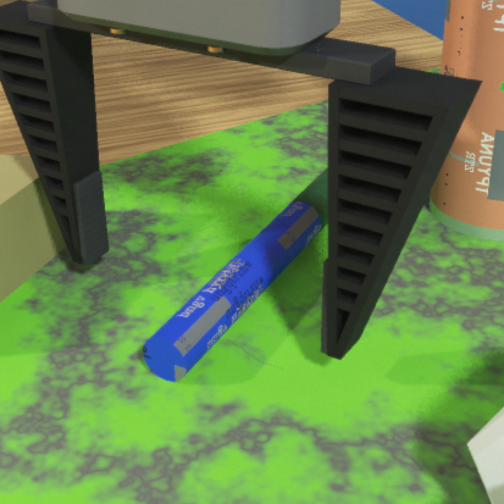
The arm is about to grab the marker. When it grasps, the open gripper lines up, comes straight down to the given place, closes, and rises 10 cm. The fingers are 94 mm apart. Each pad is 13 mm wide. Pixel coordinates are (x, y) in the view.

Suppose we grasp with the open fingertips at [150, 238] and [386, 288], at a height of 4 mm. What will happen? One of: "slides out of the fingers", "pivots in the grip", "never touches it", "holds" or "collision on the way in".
holds
